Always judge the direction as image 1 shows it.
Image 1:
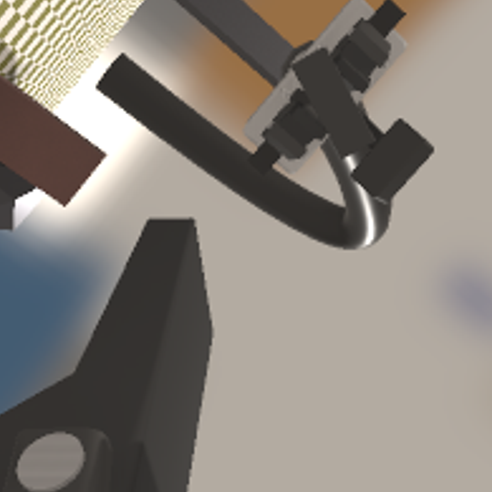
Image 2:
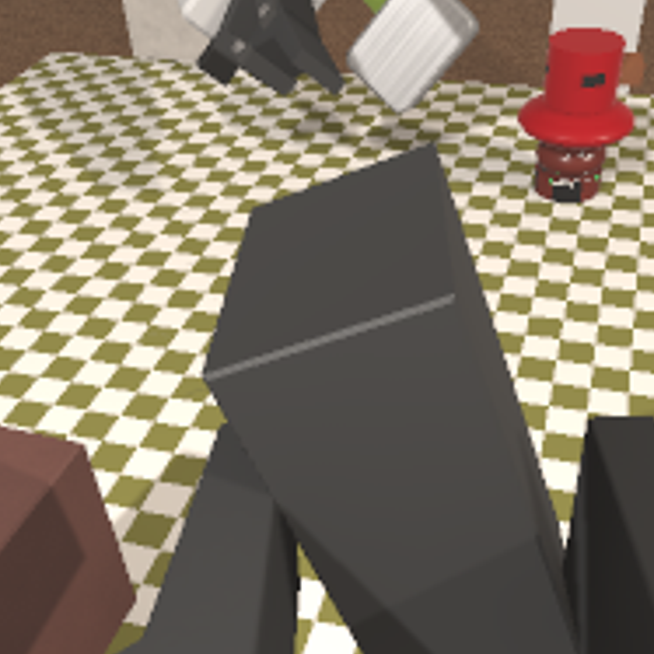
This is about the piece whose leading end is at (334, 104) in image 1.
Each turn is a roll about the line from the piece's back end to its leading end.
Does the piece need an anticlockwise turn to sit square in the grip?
yes
